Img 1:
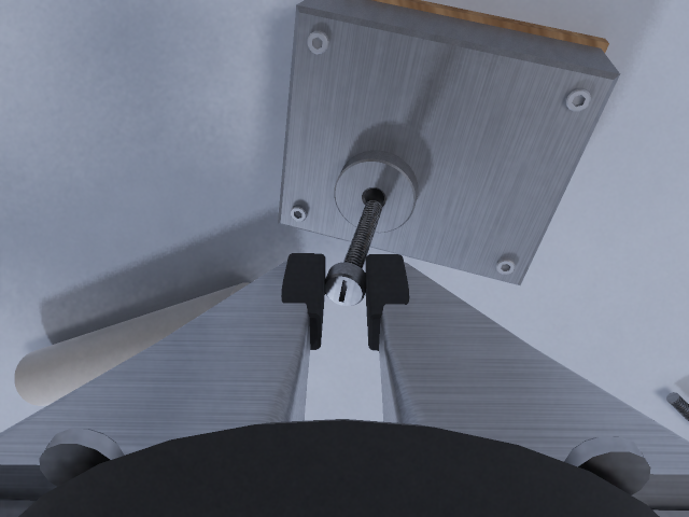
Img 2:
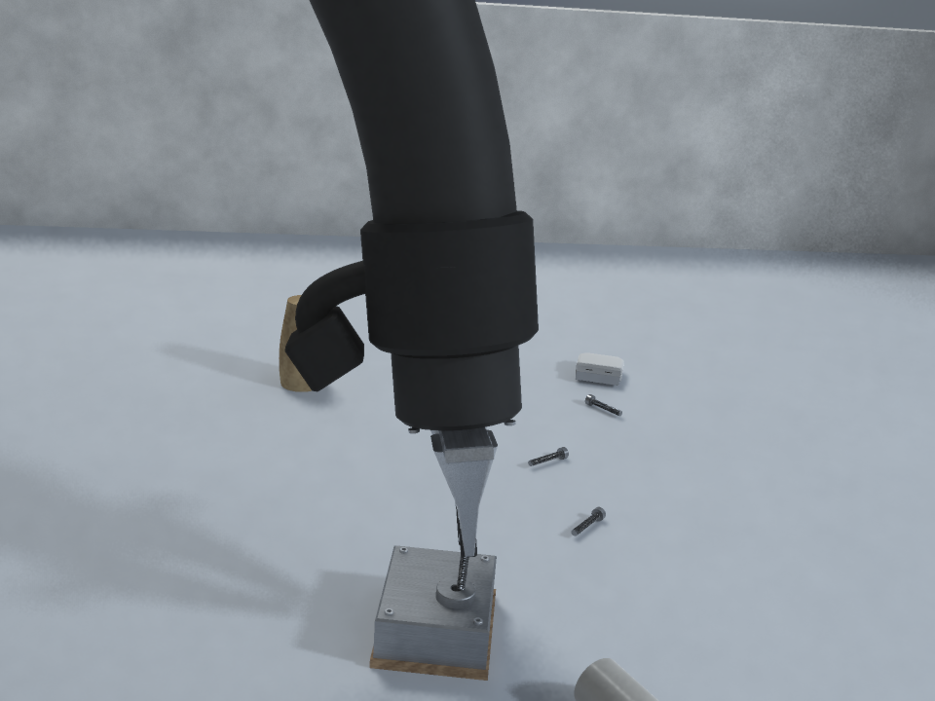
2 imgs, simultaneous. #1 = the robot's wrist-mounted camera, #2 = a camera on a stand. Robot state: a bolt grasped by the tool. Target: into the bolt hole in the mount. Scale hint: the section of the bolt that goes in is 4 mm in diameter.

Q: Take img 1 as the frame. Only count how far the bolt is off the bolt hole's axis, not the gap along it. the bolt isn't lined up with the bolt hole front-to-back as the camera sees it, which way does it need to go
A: forward, toward the camera
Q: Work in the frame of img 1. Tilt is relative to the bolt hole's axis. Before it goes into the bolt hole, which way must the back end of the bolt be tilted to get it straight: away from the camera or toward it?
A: The back end must be tilted 2° toward the camera.
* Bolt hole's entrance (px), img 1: (373, 198)
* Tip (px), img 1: (373, 207)
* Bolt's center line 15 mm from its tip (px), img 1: (359, 246)
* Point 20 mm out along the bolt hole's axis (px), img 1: (355, 248)
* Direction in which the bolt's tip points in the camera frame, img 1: [0.23, -0.59, 0.77]
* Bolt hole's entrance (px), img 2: (456, 587)
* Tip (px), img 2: (460, 587)
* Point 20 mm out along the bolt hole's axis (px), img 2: (459, 550)
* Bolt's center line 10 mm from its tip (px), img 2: (463, 569)
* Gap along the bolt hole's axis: 0.2 mm
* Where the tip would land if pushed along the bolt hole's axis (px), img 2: (460, 587)
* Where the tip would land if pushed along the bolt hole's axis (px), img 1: (373, 206)
